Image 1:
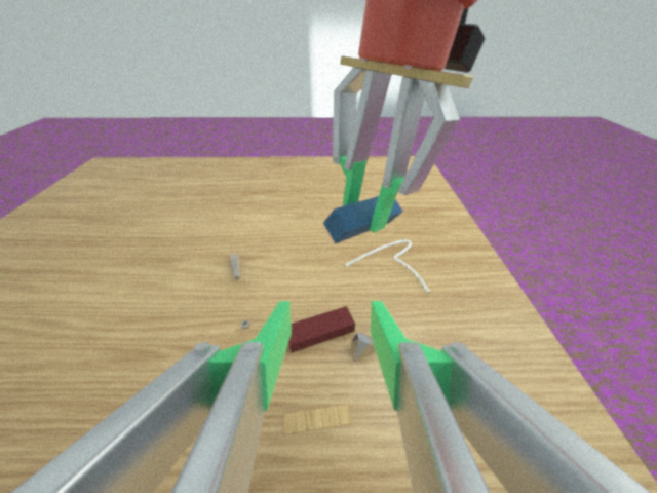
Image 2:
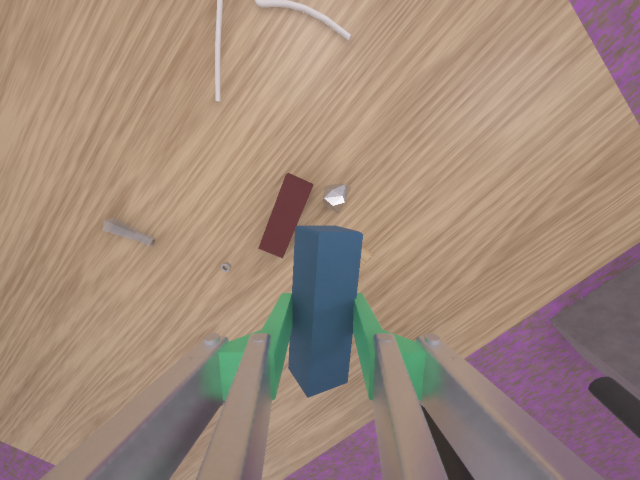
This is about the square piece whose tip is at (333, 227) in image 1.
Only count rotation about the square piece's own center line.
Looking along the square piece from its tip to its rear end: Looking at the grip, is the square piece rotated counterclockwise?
no
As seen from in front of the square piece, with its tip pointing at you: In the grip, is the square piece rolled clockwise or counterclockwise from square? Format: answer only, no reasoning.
clockwise
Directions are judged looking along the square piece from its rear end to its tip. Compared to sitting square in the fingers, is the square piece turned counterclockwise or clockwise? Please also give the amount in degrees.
counterclockwise, 30°
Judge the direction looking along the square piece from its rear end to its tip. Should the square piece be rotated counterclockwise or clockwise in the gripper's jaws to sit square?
clockwise
